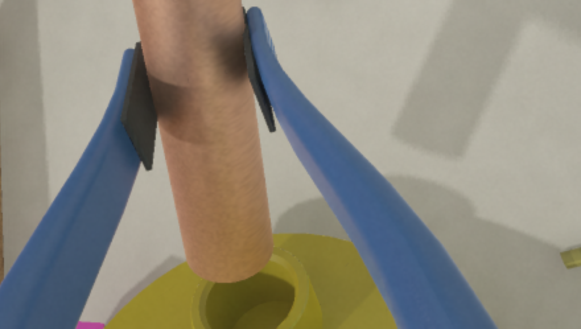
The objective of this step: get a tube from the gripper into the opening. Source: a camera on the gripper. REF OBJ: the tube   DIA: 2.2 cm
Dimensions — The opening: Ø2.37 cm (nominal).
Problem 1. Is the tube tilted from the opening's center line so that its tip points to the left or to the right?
Left
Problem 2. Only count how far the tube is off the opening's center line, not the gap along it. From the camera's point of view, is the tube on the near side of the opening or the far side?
The far side.
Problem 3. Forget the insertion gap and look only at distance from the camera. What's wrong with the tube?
Too far from the camera.
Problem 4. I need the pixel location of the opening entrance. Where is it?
(248, 294)
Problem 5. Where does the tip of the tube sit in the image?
(229, 247)
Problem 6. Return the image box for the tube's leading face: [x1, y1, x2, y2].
[185, 215, 273, 282]
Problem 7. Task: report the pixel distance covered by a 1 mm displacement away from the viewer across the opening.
3.2
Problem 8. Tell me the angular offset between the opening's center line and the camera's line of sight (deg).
43
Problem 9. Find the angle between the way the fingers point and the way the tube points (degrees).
91
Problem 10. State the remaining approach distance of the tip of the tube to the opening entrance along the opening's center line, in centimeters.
1.3 cm
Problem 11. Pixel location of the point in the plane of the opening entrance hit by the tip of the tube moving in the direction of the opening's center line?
(245, 282)
